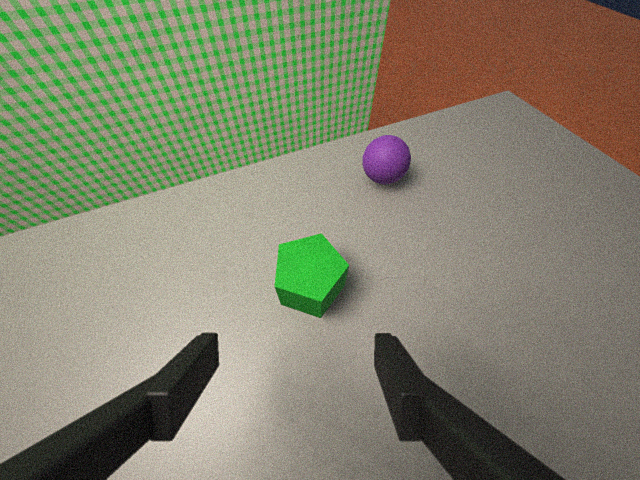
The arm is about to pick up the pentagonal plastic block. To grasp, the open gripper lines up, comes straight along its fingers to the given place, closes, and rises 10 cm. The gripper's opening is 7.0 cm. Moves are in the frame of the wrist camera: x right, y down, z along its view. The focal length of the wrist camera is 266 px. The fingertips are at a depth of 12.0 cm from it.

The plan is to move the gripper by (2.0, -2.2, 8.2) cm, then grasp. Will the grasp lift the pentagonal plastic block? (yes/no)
no
